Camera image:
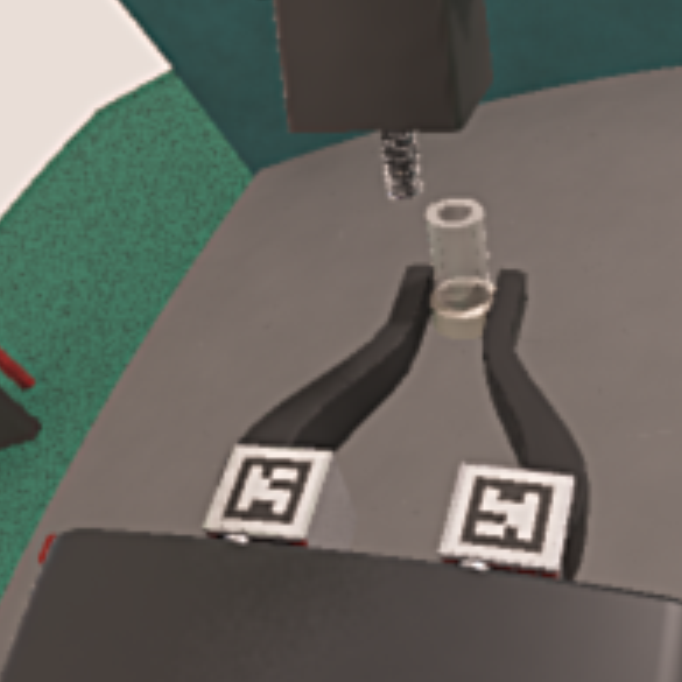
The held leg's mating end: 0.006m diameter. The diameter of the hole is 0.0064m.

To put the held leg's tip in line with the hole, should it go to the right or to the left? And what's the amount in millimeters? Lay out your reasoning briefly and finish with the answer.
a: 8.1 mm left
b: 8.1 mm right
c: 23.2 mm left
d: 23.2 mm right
Tip at (404, 192), hole at (454, 212)
Gap along the axis ≈ 3.6 mm
Pushed straight in, it lands at (407, 209)
Its miss has a component of 46.1 px to the left
Scale that way ≈ 5.68 px/mm
Offset = 46.1 / 5.68 = 8.1 mm
So: b
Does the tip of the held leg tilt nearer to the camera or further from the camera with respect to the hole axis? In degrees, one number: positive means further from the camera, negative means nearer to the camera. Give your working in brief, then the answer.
If it were straight, the held leg would be seen about 60° from end-on
It's seen about 64° from end-on
Its rear end leans 64 - 60 = 4° further from the camera, so its tip points nearer to the camera
So: -4
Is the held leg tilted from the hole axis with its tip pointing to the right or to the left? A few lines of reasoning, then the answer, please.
Tip at (404, 192)
30 mm back along its center line: (387, 39)
If it were straight, that would be at (380, 43)
The difference has a component of 8.0 px to the right
At about 6.44 px/mm, that's 8.0 / 6.44 = 1.2 mm
Its rear end leans asin(1.2 / 30) = 2° that way, so its tip points to the left
So: Left
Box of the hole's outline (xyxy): [436, 203, 472, 221]
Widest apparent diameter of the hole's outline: 36 px
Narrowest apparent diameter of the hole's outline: 18 px
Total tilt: 4°
